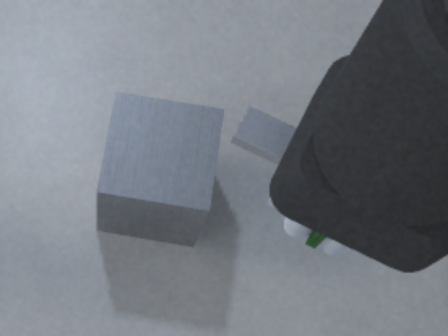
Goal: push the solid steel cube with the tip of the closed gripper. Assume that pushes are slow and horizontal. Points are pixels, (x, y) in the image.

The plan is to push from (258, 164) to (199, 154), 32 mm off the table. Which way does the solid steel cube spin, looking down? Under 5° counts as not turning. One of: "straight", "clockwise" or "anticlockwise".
anticlockwise
